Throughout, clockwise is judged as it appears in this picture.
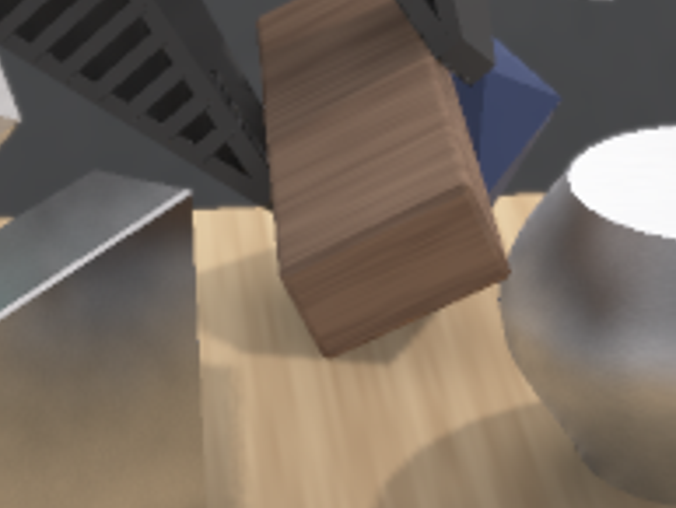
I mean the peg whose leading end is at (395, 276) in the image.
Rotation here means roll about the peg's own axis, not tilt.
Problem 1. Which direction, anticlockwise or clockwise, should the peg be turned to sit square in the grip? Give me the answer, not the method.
anticlockwise
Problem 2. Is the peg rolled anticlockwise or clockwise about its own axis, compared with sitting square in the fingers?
clockwise
